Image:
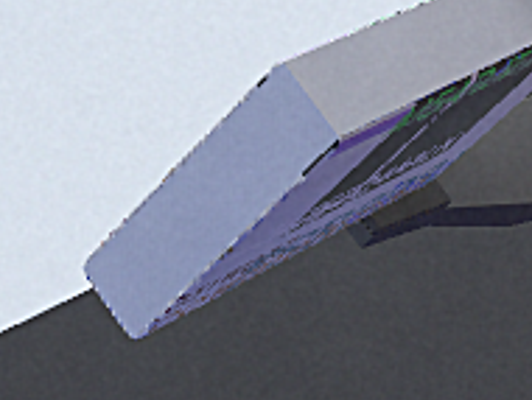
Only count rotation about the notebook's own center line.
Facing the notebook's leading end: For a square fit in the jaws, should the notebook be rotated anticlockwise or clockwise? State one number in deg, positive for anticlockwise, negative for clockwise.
4
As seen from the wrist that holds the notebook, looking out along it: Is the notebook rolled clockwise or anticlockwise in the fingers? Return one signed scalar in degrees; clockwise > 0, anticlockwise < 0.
-4
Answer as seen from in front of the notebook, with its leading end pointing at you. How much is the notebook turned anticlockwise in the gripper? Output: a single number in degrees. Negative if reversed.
-4
